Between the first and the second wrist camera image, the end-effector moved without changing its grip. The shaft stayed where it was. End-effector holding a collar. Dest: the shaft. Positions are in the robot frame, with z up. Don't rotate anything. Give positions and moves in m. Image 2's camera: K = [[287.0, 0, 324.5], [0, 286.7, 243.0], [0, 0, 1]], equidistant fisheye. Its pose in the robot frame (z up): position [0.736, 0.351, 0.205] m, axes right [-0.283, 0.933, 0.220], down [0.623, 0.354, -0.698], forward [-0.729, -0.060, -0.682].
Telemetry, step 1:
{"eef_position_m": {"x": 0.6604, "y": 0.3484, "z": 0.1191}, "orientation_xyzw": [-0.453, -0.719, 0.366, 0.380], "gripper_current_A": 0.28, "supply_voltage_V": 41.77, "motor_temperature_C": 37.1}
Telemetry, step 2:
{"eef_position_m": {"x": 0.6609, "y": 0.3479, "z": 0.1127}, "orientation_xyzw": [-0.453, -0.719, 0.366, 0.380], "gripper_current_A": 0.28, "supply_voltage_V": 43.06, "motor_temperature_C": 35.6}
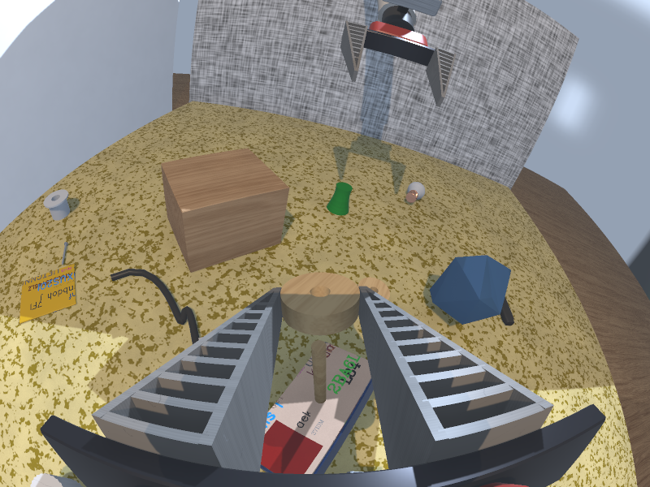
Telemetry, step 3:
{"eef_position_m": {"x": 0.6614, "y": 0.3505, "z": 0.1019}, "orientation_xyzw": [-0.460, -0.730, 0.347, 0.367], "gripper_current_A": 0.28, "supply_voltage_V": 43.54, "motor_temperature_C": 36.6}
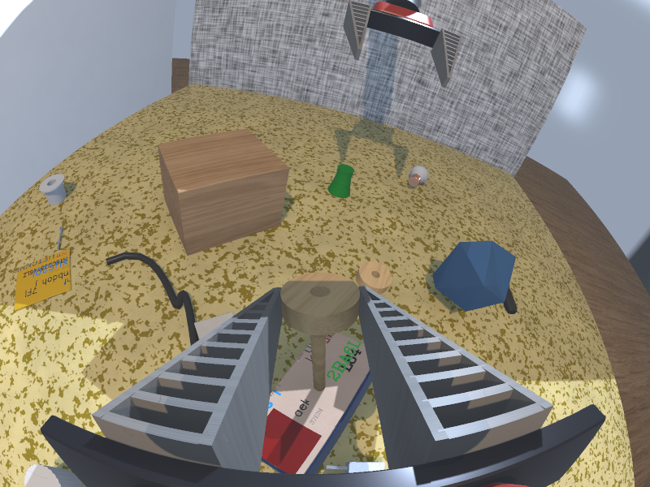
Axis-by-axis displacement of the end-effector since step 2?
{"x": 0.0005, "y": 0.0026, "z": -0.0108}
